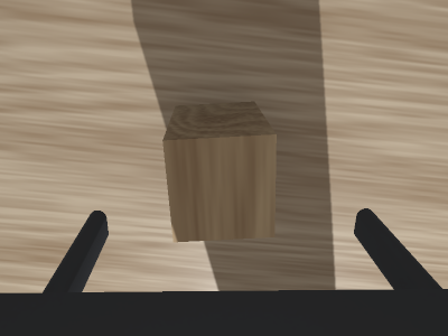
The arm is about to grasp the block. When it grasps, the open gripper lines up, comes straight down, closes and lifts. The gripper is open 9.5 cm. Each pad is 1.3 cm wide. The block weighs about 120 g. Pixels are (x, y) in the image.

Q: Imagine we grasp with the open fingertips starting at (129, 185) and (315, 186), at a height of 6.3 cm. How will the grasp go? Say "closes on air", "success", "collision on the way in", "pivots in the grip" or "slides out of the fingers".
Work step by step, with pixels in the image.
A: Way in: clear.
The fingers overlap it by 0.7 cm from their tips.
Width at the pads: 5.2 cm
Once gripped, the pads press on it head-on.
Weight: about 120 g
Center of mass: (218, 163), 0.1 cm horizontally from the middle of where it's gripped
The pads can hold that.
Answer: success
